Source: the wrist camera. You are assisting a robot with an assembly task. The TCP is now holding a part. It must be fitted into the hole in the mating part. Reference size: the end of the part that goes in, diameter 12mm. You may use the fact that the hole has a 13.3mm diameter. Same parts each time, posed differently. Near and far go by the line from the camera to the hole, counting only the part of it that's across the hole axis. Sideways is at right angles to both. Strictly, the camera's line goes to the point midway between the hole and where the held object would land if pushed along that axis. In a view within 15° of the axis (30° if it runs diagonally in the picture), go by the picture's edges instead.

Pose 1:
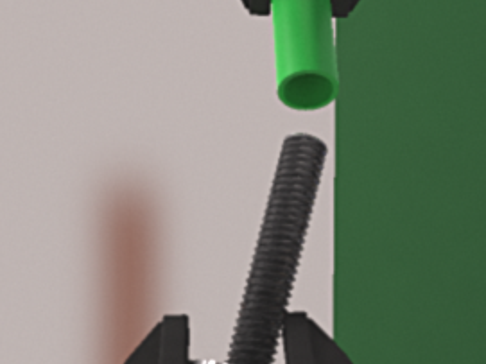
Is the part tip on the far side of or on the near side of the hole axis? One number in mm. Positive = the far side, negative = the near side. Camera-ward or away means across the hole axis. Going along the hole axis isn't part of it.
+1.3
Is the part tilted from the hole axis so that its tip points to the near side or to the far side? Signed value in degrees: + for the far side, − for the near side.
-7.4
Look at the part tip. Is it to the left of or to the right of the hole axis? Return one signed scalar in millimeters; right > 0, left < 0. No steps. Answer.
-1.7
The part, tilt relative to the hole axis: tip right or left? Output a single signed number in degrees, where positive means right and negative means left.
+17.4

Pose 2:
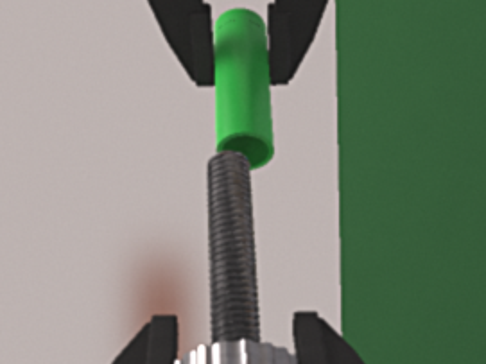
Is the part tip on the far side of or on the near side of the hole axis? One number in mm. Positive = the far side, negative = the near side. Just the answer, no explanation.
-1.7
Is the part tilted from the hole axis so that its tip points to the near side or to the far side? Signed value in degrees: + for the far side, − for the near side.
+1.9
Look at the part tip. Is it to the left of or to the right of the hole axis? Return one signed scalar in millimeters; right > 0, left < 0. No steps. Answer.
-4.8
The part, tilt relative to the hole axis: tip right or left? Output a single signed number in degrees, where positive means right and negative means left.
-0.9

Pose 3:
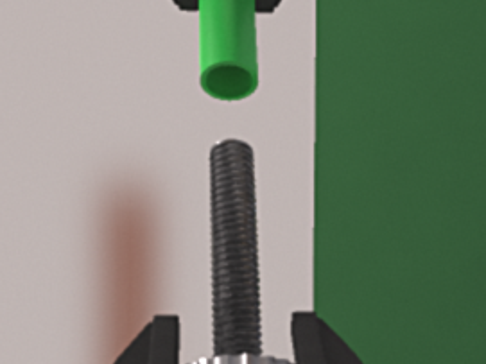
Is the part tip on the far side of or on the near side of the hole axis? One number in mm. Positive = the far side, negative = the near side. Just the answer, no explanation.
0.0
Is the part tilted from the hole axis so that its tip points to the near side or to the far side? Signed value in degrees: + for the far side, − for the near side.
0.0
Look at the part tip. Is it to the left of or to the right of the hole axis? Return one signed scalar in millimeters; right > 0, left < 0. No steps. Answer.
0.0
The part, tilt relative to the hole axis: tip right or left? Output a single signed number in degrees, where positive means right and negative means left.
0.0

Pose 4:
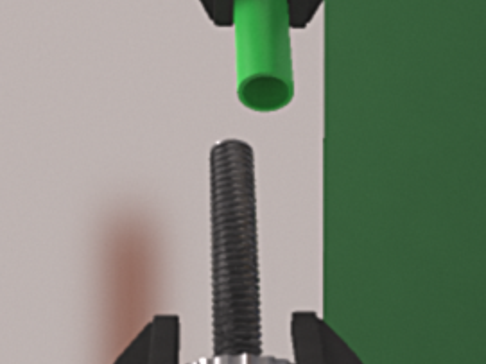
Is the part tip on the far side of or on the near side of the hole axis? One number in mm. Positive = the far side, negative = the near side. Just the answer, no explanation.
-3.6
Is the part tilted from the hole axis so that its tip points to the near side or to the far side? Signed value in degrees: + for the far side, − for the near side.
-2.3
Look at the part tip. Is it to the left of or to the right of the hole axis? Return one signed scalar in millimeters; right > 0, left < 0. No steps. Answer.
-10.1
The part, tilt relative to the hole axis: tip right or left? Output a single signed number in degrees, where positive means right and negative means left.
+0.1

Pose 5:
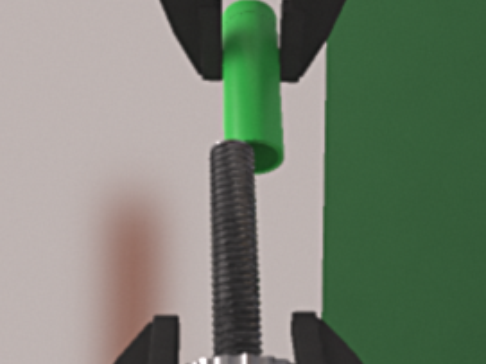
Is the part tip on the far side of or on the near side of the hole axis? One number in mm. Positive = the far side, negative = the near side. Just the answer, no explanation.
-3.5
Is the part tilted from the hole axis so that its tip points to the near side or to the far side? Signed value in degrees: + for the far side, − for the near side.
-1.0
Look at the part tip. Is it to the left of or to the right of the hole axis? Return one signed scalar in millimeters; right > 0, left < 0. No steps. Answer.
-6.0
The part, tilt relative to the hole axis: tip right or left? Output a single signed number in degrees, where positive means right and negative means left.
-0.5

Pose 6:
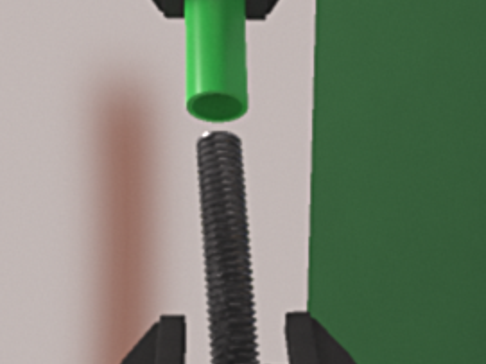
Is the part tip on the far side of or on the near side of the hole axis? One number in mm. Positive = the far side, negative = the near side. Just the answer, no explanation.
-2.0
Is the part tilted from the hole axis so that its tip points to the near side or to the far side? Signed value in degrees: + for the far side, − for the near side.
+1.3
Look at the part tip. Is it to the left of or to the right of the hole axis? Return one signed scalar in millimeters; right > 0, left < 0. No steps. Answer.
+0.1
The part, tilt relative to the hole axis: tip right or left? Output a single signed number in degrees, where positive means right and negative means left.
-2.7

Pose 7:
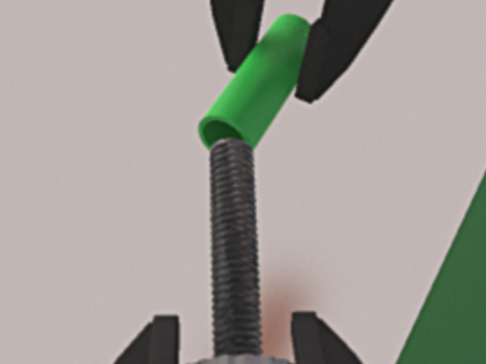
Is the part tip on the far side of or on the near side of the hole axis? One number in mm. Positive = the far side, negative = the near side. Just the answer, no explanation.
-4.4
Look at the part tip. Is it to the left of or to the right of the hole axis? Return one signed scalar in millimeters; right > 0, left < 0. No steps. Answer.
+3.1
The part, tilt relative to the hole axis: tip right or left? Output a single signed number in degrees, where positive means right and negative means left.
-28.8

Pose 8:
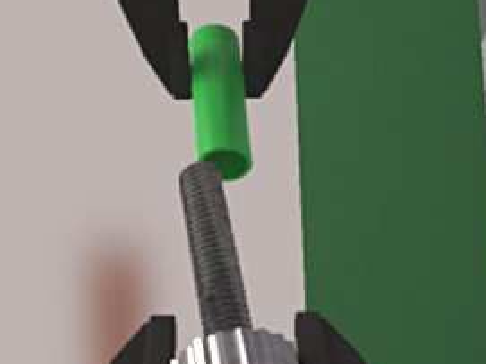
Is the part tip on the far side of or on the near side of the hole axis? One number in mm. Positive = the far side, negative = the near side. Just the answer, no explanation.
-6.3
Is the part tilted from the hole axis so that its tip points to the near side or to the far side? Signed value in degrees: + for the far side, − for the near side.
+8.8
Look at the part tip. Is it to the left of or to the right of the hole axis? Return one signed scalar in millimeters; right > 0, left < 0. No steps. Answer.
-7.5
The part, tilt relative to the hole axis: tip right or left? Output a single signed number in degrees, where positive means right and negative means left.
-5.1
